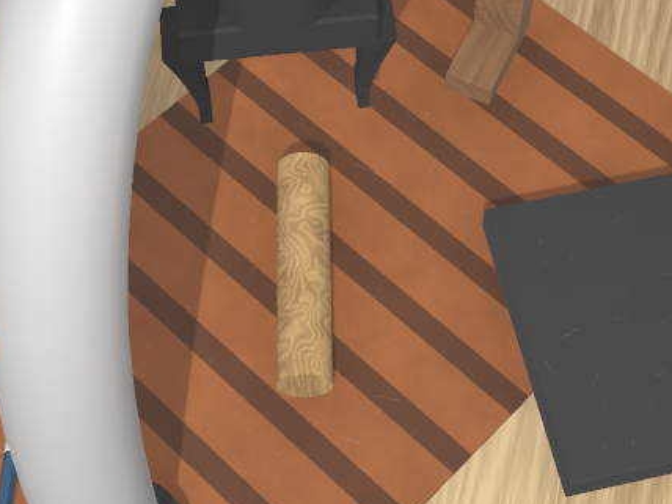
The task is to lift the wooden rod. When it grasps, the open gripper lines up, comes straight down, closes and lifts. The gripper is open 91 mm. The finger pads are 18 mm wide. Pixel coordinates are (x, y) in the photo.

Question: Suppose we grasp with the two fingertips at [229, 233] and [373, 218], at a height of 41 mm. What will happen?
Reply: The fingers miss it, and close on air.
